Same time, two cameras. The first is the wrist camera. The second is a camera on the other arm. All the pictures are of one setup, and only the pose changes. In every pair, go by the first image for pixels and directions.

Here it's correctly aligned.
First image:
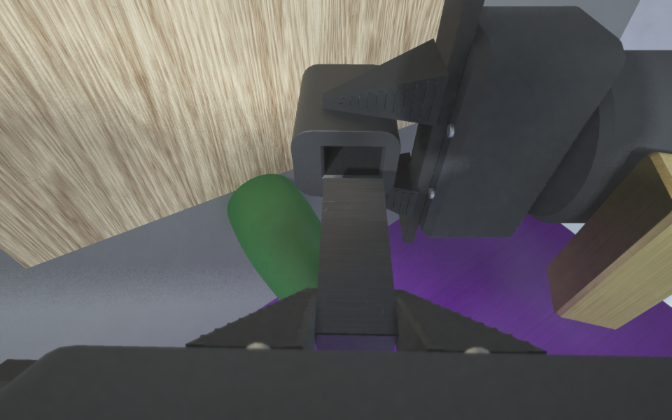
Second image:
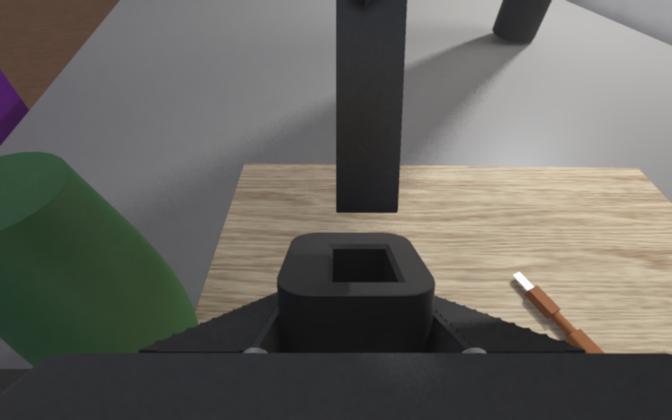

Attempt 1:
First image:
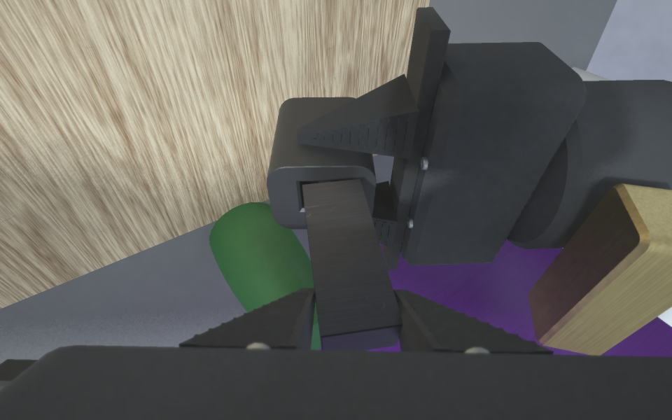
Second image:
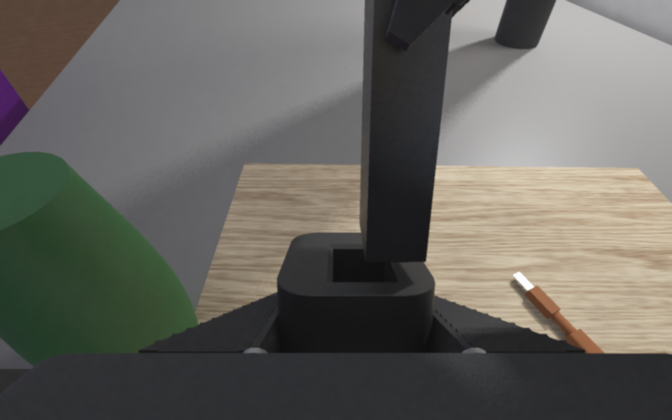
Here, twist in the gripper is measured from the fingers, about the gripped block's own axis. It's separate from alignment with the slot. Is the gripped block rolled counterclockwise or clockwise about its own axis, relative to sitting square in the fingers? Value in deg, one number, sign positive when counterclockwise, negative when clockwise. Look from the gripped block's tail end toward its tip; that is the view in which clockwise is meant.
0

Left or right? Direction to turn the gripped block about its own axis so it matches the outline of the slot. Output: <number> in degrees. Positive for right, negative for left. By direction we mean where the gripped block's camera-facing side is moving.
0

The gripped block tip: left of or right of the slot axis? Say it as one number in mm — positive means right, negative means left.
+1

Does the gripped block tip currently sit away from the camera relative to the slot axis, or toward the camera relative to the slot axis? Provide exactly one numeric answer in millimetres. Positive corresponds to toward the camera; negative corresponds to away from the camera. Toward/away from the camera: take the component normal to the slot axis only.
+7

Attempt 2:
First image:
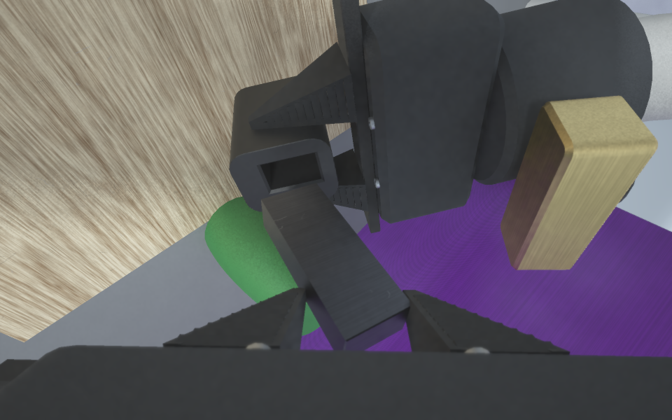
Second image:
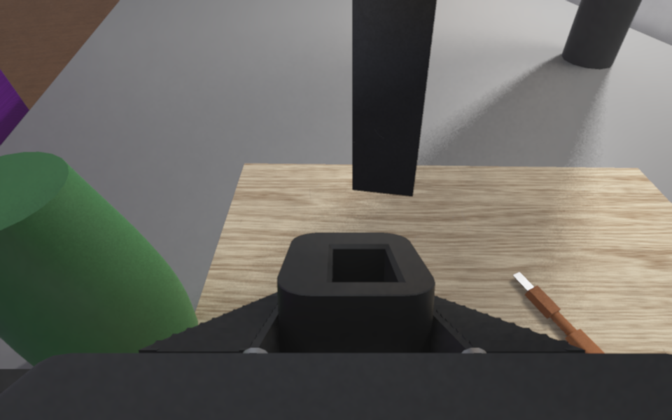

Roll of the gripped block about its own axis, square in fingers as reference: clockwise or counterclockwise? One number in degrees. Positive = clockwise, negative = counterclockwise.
+5

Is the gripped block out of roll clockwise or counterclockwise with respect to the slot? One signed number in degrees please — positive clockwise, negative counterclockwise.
+15

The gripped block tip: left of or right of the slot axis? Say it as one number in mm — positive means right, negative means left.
-2

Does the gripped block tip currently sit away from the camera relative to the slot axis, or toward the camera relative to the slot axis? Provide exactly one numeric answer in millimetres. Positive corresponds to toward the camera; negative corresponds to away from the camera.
+6

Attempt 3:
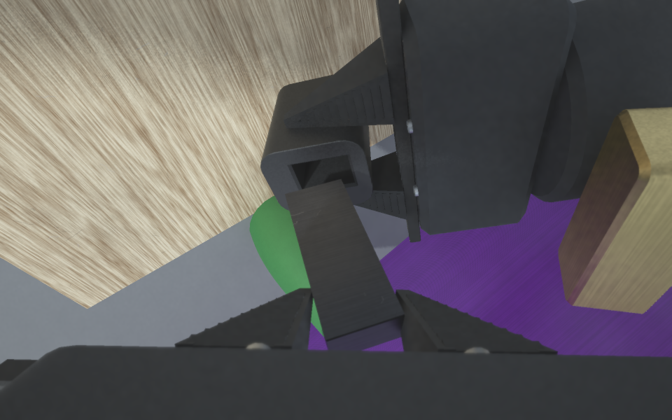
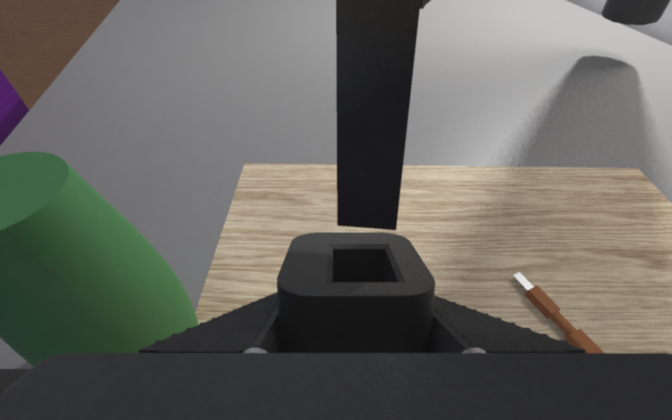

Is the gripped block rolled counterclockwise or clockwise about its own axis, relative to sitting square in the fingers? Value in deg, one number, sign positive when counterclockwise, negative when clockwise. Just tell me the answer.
+6

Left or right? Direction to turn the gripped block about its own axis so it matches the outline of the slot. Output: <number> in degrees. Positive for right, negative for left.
-8

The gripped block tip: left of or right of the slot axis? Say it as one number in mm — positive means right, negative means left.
-3

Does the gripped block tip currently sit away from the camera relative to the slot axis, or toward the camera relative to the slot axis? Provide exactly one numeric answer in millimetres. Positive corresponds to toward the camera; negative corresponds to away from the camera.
+1
